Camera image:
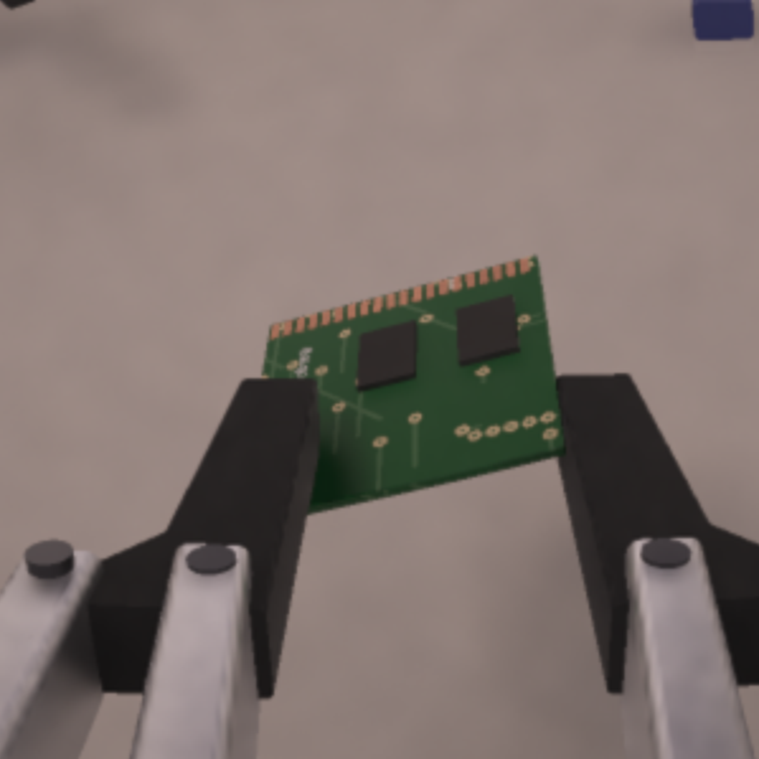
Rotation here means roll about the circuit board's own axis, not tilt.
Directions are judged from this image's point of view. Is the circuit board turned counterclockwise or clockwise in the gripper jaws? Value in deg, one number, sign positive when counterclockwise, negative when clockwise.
16.7
